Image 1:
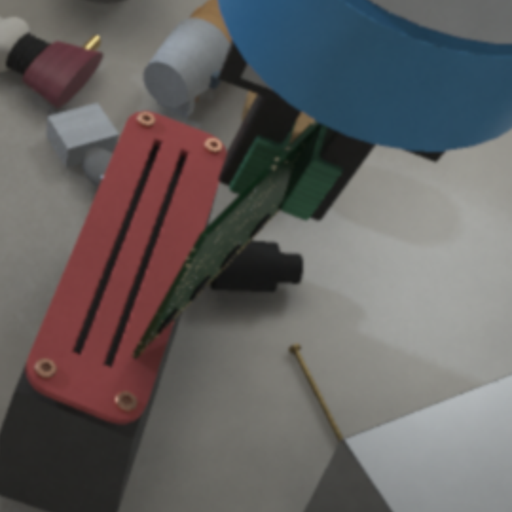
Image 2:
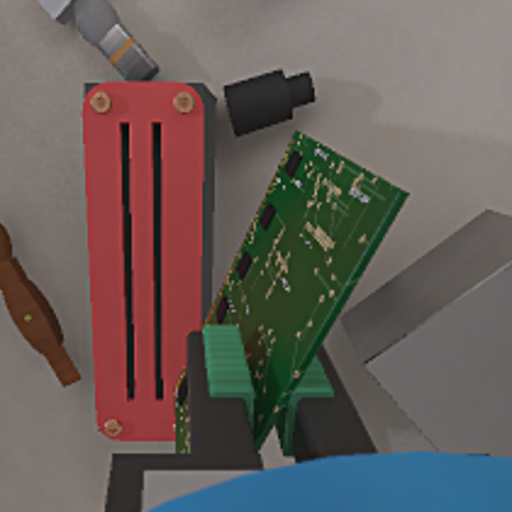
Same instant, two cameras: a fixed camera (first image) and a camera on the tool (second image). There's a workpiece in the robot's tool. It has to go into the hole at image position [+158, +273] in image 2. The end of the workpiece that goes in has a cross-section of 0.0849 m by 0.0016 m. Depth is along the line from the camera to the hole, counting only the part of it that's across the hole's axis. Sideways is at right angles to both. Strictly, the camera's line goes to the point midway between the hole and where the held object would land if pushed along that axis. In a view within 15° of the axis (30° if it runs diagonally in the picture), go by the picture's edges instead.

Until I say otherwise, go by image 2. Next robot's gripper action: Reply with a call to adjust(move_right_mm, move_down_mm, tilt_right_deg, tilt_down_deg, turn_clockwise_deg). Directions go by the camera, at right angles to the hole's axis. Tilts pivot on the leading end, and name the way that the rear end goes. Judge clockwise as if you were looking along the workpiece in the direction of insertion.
adjust(-21.3, 1.6, -1, -8, -22)

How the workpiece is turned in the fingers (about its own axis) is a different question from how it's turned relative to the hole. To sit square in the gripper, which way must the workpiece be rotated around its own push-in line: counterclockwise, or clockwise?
It must be rotated counterclockwise, by 22 degrees.

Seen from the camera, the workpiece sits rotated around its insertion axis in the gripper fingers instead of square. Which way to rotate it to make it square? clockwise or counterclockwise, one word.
counterclockwise
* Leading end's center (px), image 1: (225, 262)
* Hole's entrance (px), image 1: (149, 249)
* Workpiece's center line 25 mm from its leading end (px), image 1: (253, 218)
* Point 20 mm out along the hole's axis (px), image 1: (169, 207)
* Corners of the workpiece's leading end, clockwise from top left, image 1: (302, 179), (306, 183), (140, 355), (135, 351)
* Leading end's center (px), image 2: (231, 272)
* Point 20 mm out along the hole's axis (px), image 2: (156, 291)
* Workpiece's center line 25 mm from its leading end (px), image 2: (242, 309)
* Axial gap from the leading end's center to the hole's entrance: 5.3 mm
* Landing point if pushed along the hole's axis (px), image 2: (229, 268)
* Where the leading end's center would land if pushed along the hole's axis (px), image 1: (220, 272)

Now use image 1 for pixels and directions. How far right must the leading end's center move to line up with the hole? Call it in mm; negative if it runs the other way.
-21.0
